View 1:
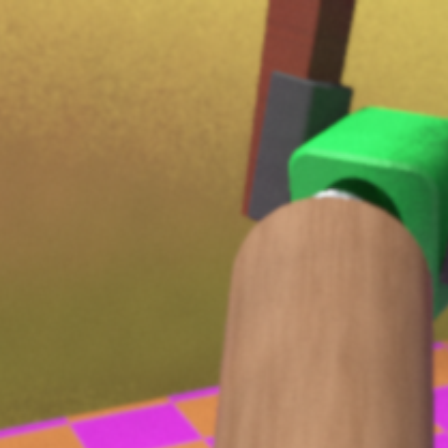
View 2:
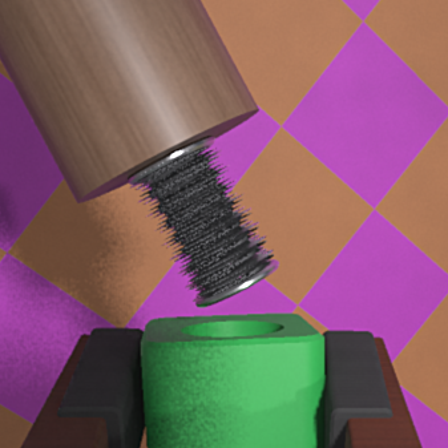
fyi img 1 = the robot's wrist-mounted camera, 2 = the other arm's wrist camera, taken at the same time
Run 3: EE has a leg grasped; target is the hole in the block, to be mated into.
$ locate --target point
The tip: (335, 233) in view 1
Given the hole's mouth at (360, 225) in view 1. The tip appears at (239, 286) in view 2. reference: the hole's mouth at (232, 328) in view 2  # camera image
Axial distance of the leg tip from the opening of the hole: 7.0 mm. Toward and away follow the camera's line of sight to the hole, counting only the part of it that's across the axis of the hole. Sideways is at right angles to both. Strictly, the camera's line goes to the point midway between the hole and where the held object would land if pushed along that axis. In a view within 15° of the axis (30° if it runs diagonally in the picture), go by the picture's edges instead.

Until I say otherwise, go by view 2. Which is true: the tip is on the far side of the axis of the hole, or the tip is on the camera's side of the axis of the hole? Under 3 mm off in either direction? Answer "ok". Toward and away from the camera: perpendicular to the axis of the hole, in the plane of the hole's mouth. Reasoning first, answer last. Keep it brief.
View 2: tip at (239, 286), hole at (232, 328)
View 1: tip at (335, 233), hole at (360, 225)
Let g be the gap along the axis, d the offset away from view 2's camera, and s the offset to the right in view 2
s ≈ 1.3 mm
In view 2 it looks 6.8 mm out along the axis: 0.99 g + 0.15 d = 6.8
In view 1 it looks -1.6 mm across the axis (down is positive): 0.69 d - 0.72 s = -1.6
Solving: g = 7.0 mm, d = -1.0 mm
Answer: ok
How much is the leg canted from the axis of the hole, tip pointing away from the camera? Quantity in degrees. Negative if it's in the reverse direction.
+1
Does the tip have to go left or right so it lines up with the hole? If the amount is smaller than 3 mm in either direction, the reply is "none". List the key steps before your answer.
Tip at (239, 286), hole at (232, 328)
Gap along the axis ≈ 7.0 mm
Pushed straight in, it lands at (240, 329)
Its miss has a component of 7.9 px right
Scale that way ≈ 6.02 px/mm
Offset = 7.9 / 6.02 = 1.3 mm
Answer: none
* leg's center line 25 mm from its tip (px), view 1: (332, 298)
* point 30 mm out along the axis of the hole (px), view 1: (277, 293)
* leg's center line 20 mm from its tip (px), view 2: (179, 175)
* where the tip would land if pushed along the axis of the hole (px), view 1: (354, 218)
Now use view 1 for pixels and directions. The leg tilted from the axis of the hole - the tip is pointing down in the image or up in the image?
up
